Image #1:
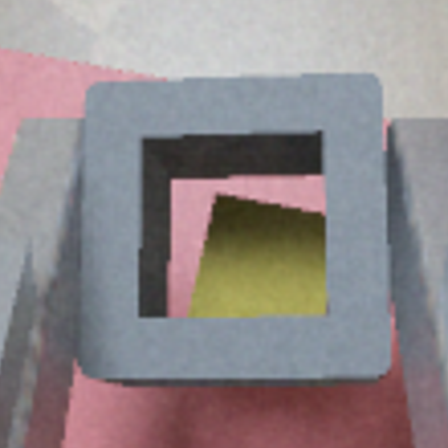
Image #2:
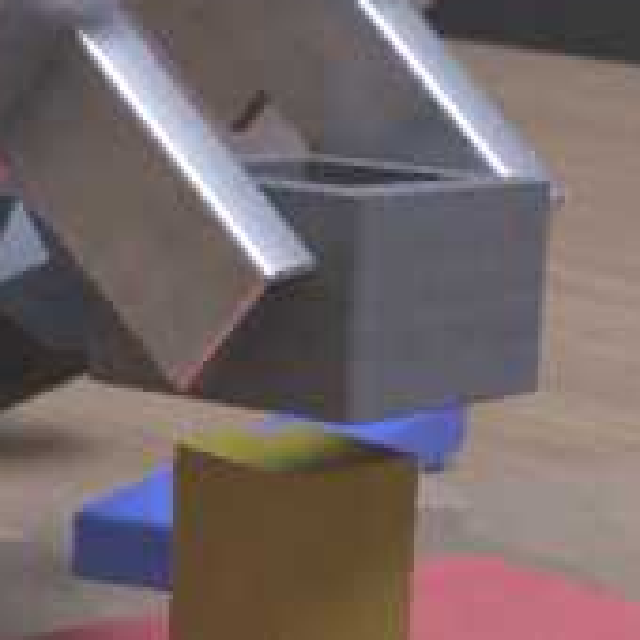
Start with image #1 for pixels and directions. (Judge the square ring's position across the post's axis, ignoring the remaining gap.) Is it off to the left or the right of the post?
left
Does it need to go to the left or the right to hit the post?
right
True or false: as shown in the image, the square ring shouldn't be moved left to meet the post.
True
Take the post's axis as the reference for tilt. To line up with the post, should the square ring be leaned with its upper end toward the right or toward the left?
Its upper end should be leaned toward the right.
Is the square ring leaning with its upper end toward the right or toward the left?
Its upper end is leaning toward the left.
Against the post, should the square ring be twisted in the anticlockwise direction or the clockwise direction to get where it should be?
clockwise
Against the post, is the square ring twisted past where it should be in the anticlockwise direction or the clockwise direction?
anticlockwise
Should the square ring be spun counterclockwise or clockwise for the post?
Clockwise
